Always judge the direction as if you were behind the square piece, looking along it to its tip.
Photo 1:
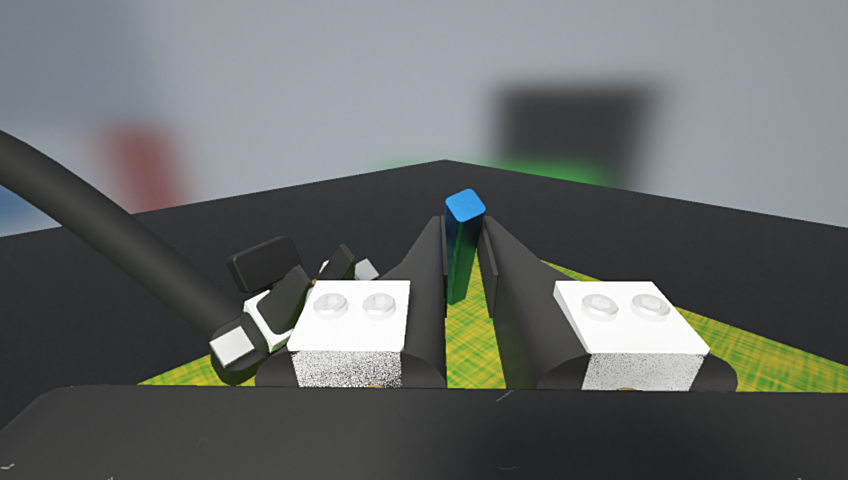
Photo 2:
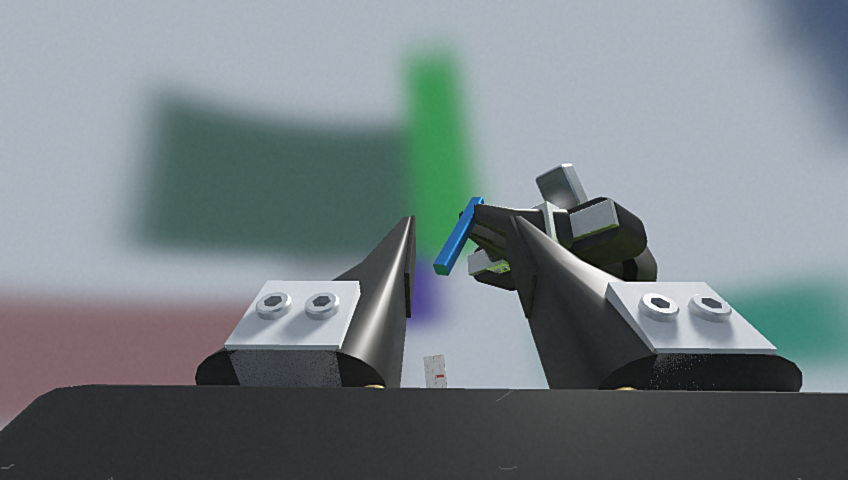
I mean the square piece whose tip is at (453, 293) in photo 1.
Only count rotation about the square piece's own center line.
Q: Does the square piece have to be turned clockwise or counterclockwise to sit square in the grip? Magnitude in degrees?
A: 28° clockwise
